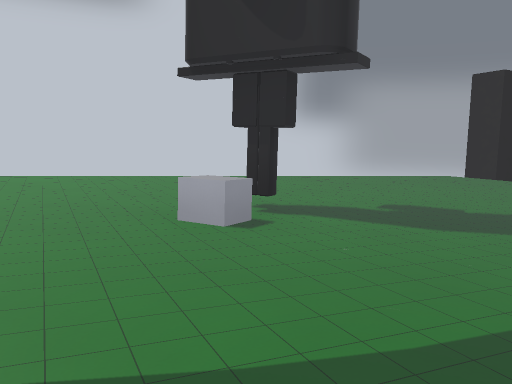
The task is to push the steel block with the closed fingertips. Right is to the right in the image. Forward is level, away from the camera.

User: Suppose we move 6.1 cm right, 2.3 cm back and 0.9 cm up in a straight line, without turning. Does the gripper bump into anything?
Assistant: No
